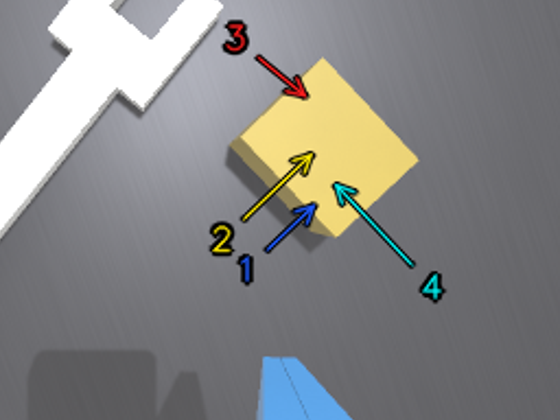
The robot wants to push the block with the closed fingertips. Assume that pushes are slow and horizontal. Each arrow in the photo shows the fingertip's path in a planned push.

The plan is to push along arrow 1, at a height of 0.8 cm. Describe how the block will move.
It slides, and turns counterclockwise by about 15° (seen from above).
